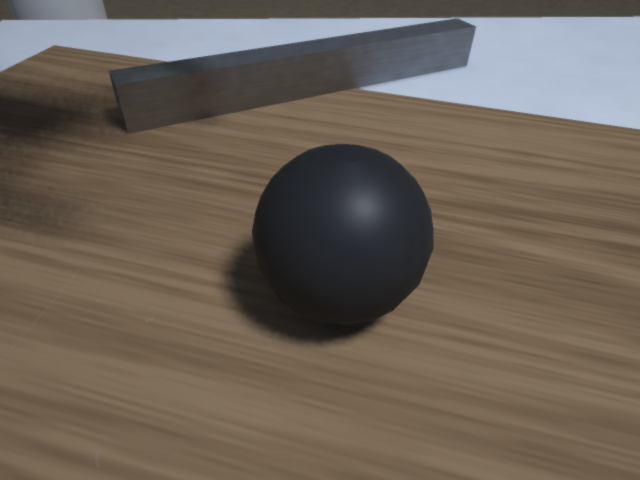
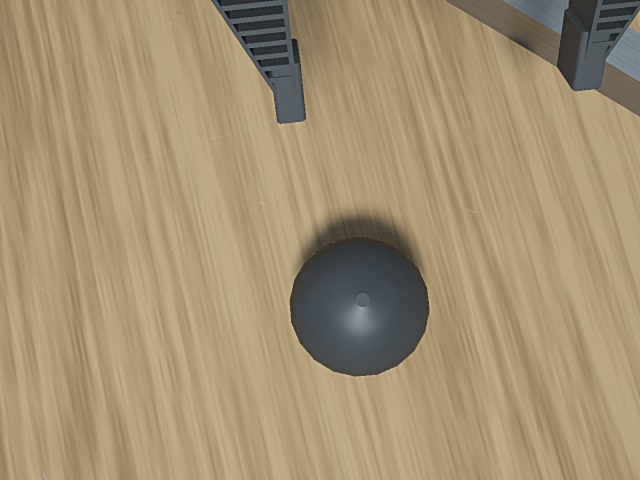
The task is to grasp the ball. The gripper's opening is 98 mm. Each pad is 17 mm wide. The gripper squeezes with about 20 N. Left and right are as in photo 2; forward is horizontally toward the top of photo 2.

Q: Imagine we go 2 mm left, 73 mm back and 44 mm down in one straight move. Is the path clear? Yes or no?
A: Yes
